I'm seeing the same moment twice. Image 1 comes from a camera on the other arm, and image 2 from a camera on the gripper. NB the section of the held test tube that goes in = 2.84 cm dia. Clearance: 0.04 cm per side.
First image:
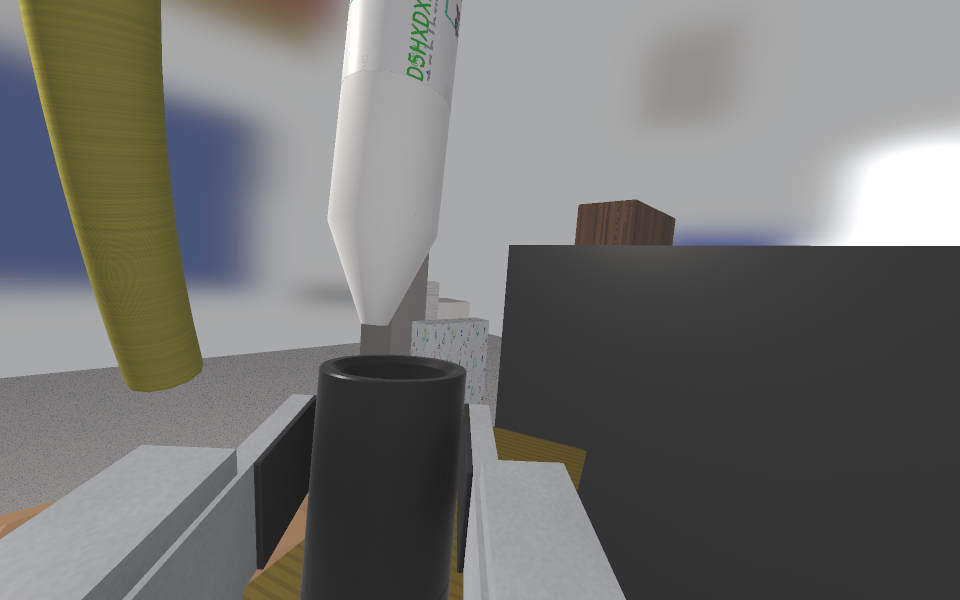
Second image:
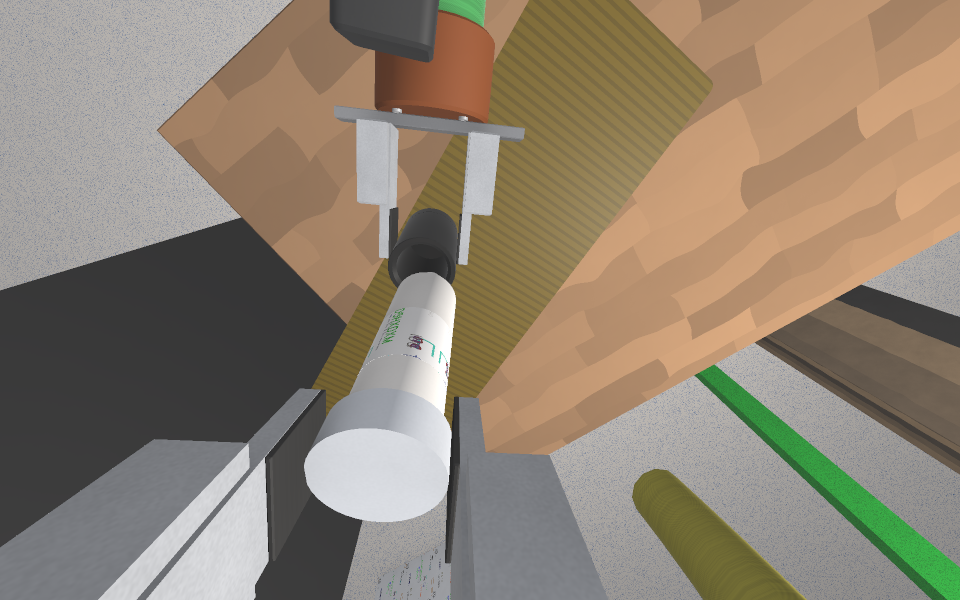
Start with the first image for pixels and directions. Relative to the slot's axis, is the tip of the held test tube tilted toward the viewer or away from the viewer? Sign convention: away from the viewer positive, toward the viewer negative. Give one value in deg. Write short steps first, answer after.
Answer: If it were straight, the held test tube would be seen about 86° from end-on
It's seen about 84° from end-on
Its tail end leans 86 - 84 = 2° toward the viewer, so its tip points away from the viewer
Final answer: 2
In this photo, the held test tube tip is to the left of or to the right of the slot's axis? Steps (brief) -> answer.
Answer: Tip at (374, 323), slot at (396, 365)
Gap along the axis ≈ 11.0 mm
Pushed straight in, it lands at (371, 364)
Its miss has a component of 25.3 px to the left
Scale that way ≈ 3.82 px/mm
Offset = 25.3 / 3.82 = 6.6 mm
Final answer: left
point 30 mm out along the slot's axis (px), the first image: (405, 256)
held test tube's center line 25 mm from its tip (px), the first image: (384, 231)
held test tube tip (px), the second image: (432, 278)
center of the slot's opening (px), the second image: (421, 269)
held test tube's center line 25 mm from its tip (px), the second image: (426, 299)
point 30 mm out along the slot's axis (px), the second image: (415, 294)
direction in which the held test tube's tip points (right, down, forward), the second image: [-0.02, -0.46, 0.89]
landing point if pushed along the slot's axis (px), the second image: (433, 270)
